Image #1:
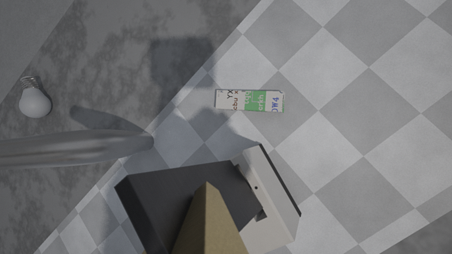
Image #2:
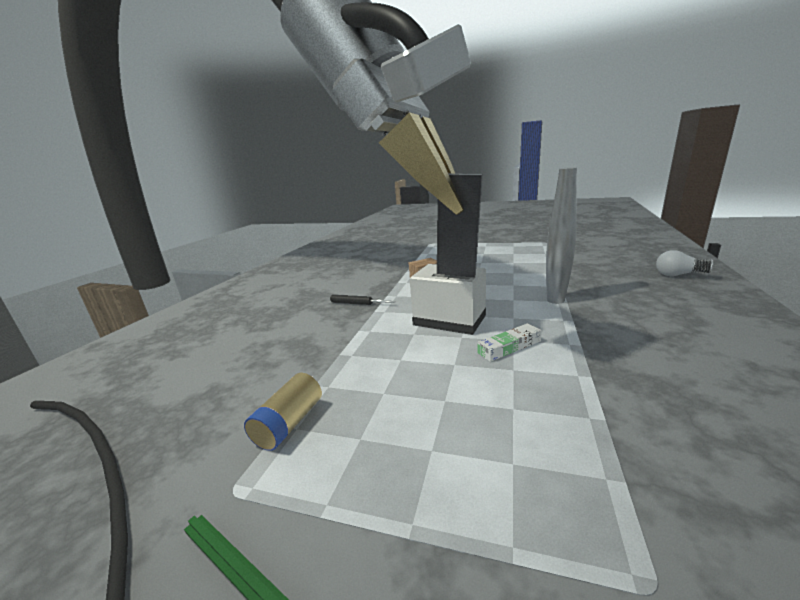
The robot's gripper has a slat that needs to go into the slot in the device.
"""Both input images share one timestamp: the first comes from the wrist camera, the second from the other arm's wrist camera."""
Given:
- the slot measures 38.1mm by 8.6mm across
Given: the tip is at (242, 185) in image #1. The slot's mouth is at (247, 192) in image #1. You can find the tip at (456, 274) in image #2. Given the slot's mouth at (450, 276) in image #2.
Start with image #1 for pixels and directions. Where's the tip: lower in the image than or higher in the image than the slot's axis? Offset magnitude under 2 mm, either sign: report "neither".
higher

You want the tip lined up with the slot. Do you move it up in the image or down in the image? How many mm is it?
4.7 mm down

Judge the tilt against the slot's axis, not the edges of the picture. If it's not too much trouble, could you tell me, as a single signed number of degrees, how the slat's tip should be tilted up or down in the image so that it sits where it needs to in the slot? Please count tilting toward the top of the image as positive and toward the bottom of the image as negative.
+4.5°

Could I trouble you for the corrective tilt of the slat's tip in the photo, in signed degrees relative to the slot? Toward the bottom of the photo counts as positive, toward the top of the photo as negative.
-4.5°

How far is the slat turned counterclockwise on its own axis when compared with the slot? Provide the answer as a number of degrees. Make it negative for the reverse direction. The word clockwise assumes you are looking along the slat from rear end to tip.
8.5

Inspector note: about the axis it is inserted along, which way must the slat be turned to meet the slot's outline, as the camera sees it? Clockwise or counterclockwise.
clockwise

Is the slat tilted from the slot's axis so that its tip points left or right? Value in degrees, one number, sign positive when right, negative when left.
0.7
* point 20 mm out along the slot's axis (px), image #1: (237, 201)
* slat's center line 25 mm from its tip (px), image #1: (228, 192)
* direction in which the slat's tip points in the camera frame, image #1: [0.38, 0.08, 0.92]
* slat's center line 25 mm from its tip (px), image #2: (457, 249)
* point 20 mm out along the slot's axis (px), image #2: (450, 256)
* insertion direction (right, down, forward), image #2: [0.08, 0.92, 0.39]
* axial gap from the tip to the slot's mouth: 2.4 mm
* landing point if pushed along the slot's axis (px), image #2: (456, 276)
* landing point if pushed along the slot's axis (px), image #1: (243, 184)

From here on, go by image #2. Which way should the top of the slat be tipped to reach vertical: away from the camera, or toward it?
away

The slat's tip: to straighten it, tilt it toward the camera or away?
Toward, by 3.1°.
